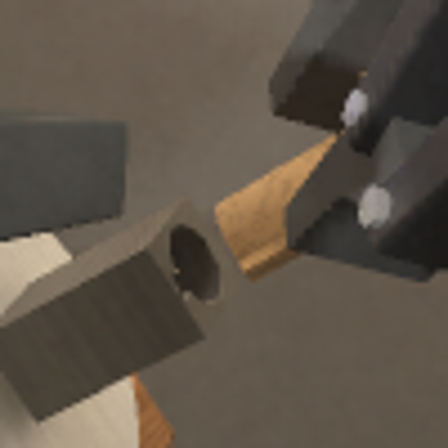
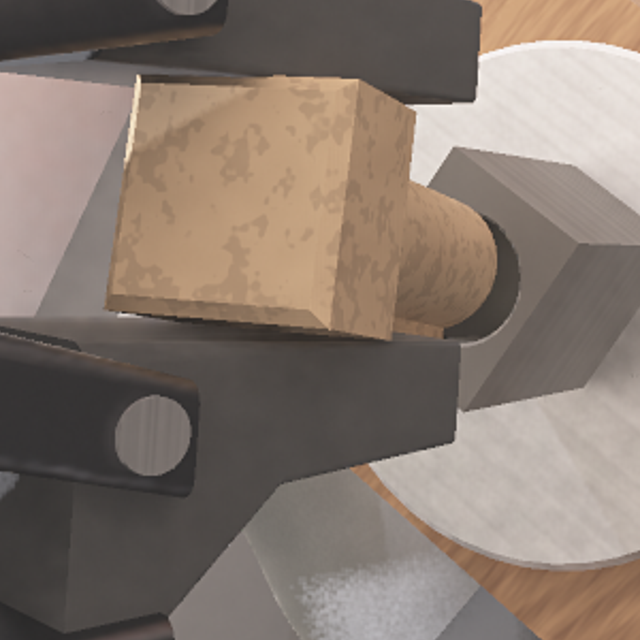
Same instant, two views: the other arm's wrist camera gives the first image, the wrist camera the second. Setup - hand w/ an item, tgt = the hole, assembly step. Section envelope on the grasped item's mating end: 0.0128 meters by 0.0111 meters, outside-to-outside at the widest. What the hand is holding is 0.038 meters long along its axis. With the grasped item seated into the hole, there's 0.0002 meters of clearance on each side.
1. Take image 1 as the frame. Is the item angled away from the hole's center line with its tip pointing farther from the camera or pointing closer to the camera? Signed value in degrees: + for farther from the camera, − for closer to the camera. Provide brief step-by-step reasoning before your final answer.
If it were straight, the item would be seen about 64° from end-on
It's seen about 72° from end-on
Its tail end leans 72 - 64 = 8° farther from the camera, so its tip points closer to the camera
Answer: -8
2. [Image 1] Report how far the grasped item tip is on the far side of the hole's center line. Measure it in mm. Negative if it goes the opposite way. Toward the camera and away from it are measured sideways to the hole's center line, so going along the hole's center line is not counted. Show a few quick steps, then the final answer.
Image 1: tip at (238, 237), hole at (196, 263)
Image 2: tip at (434, 263), hole at (458, 278)
Let g be the gap along the axis, d the offset away from image 1's camera, and s the offset downward in image 1
s ≈ -0.4 mm
In image 1 it looks 6.8 mm out along the axis: 0.88 g + 0.47 d = 6.8
In image 2 it looks 2.0 mm out along the axis: 0.42 g - 0.71 d - 0.57 s = 2.0
Solving: g = 6.9 mm, d = 1.6 mm
Answer: 1.6
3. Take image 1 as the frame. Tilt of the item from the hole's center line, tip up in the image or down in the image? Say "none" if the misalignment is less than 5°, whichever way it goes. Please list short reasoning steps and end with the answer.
Tip at (238, 237)
10 mm back along its center line: (298, 202)
If it were straight, that would be at (296, 206)
The difference has a component of 2.4 px up in the image
At about 7.38 px/mm, that's 2.4 / 7.38 = 0.3 mm
Its tail end leans asin(0.3 / 10) = 2° that way, so its tip points down in the image
Answer: none
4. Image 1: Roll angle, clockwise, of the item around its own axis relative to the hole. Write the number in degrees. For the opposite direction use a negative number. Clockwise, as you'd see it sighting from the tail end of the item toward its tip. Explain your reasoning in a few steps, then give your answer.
Across its tip, its midline runs from (231, 204) to (246, 272)
Matched to the hole, that would run from (245, 222) to (231, 254)
So it's rolled about 33° counterclockwise
Answer: -33
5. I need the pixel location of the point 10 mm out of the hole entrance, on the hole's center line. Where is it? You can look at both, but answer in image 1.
(253, 233)
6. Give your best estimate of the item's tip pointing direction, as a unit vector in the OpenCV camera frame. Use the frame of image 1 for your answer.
[-0.83, 0.52, 0.22]
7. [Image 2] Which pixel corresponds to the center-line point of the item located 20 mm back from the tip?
(337, 231)
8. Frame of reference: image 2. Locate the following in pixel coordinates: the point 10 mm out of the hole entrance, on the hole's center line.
(407, 279)
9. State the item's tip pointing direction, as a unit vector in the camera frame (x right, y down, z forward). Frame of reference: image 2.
[0.26, 0.18, 0.95]
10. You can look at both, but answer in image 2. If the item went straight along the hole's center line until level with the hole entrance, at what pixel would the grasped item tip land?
(468, 263)
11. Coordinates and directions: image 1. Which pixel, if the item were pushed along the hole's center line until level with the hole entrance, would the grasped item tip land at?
(199, 258)
